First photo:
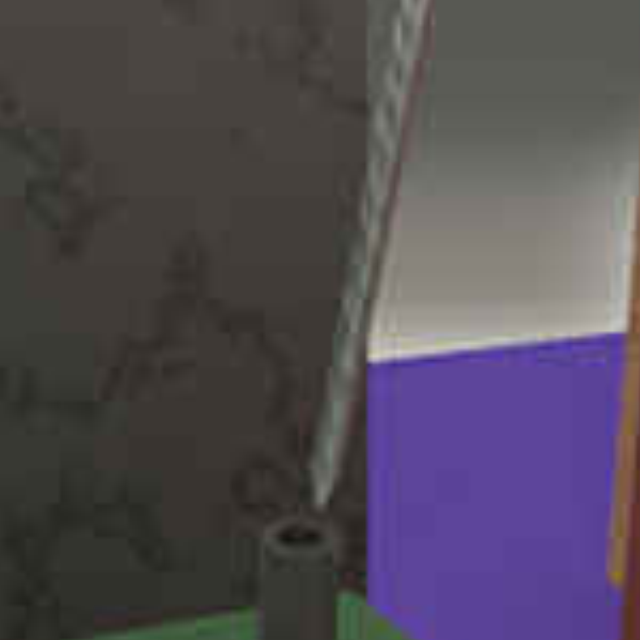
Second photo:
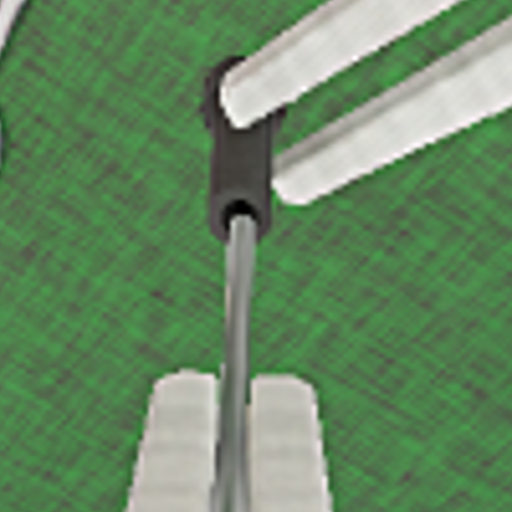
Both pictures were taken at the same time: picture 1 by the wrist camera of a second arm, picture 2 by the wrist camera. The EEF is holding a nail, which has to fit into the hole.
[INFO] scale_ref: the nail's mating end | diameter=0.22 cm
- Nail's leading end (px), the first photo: [317, 510]
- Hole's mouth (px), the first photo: [300, 536]
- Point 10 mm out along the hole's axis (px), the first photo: [304, 415]
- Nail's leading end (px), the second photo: [242, 215]
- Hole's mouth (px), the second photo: [239, 217]
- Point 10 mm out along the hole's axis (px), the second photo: [237, 266]
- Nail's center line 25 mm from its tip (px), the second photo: [238, 307]
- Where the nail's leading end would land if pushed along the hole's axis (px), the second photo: [243, 202]
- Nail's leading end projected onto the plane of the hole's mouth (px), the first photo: [316, 544]

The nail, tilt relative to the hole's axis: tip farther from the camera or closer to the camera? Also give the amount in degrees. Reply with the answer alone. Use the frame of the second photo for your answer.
9° farther

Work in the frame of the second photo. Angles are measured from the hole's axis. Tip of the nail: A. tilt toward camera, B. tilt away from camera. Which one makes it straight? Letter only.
A

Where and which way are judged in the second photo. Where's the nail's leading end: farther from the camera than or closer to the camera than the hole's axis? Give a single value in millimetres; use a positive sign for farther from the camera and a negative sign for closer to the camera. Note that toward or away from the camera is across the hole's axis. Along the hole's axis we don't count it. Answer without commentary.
-2

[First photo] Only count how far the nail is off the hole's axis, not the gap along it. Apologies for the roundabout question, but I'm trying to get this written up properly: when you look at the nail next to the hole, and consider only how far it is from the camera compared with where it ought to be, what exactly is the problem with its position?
It's too close to the camera

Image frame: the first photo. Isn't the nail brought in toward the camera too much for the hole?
Yes

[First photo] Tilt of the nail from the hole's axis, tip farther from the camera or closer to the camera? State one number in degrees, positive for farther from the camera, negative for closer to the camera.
5

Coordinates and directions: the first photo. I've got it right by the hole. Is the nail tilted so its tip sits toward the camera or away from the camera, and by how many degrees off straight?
Tip away from the camera, 5°
